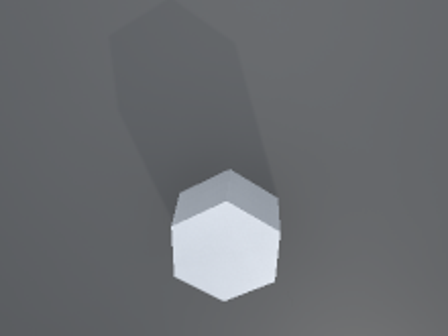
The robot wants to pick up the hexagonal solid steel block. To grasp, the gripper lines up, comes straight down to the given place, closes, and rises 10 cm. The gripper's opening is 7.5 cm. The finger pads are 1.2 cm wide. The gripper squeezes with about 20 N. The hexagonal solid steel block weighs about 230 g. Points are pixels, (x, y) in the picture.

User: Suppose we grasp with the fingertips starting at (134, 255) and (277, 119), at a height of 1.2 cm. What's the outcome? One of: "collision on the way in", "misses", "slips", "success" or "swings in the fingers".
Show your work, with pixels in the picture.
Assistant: Way in: clear.
The fingers overlap it by 1.2 cm from their tips.
They meet a corner or a slope.
That's too steep for friction to hold.
Answer: slips
